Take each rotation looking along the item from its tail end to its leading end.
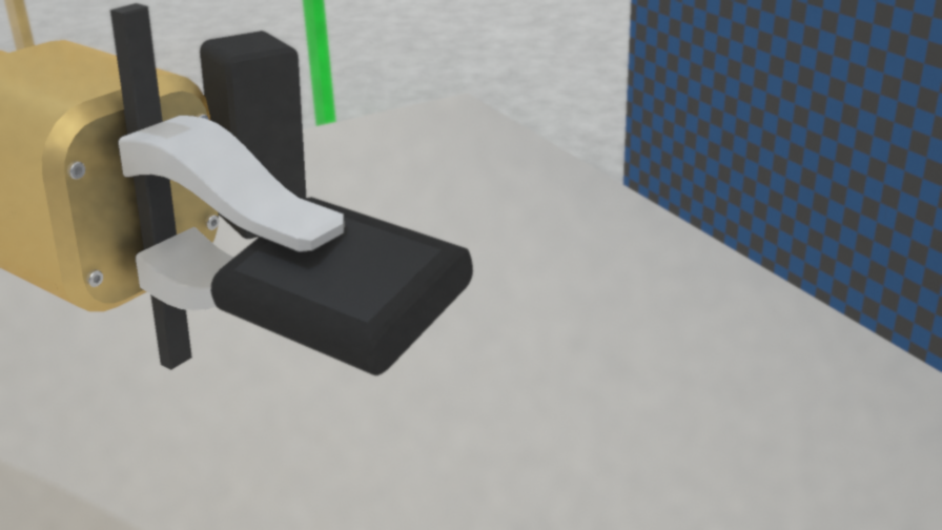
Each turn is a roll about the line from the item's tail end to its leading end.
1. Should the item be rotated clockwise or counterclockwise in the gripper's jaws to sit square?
Counterclockwise
